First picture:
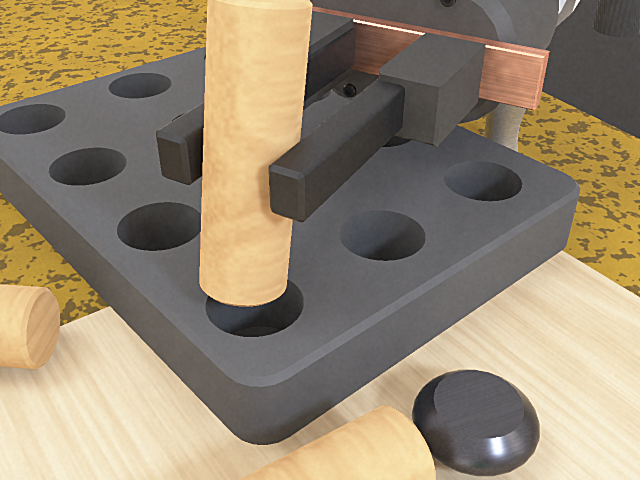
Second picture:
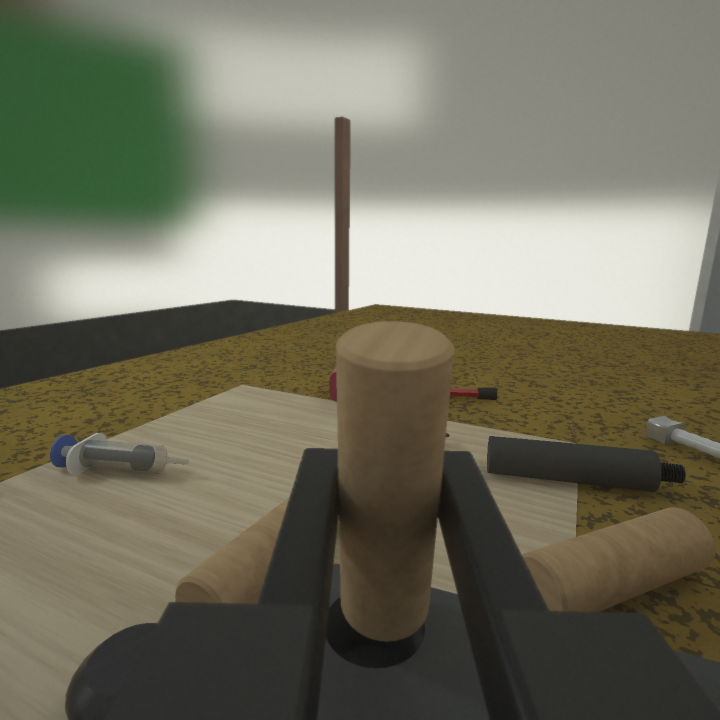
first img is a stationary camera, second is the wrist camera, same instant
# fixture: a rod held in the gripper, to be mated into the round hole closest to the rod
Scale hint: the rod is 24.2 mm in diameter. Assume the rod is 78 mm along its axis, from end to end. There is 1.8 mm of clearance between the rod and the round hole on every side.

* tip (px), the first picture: (243, 285)
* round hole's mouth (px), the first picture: (254, 302)
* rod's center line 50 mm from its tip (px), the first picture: (253, 112)
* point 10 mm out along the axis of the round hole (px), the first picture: (253, 275)
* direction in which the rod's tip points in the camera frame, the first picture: [-0.10, 0.89, 0.45]
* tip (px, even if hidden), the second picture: (384, 601)
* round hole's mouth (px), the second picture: (374, 623)
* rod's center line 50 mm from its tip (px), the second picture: (390, 452)
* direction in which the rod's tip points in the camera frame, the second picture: [0.00, 0.91, 0.42]
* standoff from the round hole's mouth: 6.2 mm
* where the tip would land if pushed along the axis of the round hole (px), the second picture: (384, 620)
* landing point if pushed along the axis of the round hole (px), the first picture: (244, 302)
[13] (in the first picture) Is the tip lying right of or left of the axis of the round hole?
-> left
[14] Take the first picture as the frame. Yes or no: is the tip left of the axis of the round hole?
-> yes
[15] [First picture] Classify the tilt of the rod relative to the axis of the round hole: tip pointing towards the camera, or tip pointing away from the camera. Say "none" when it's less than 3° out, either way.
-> towards
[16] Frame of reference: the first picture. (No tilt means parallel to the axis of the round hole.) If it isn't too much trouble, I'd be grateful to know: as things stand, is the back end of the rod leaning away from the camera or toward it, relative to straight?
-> Away
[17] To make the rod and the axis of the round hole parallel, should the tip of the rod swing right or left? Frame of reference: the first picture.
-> right
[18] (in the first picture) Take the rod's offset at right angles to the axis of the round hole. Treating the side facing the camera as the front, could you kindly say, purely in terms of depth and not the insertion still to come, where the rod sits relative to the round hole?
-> Behind it
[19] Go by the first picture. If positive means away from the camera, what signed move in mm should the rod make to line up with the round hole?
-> -0.7 mm
